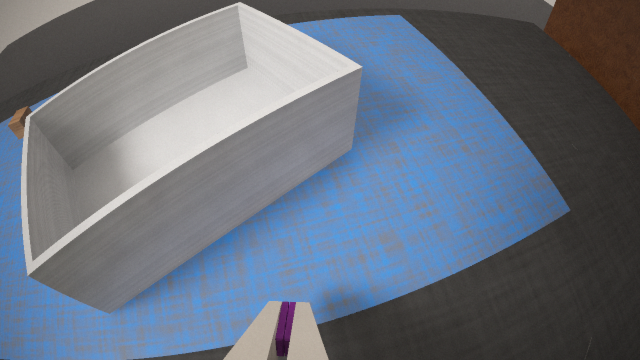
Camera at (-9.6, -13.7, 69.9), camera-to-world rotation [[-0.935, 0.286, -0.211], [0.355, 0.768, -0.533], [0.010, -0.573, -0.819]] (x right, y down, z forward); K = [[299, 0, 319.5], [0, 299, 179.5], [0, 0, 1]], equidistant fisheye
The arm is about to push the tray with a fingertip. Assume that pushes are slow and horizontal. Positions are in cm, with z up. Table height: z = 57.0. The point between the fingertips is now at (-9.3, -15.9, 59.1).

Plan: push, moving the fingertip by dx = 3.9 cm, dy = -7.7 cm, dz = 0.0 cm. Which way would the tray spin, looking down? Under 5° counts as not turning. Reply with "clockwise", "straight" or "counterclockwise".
clockwise

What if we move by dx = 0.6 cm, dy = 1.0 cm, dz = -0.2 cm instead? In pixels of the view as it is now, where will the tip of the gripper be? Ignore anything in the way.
(284, 339)

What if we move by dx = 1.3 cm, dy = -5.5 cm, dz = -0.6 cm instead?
(226, 205)

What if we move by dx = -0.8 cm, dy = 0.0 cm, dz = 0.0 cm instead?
(310, 302)
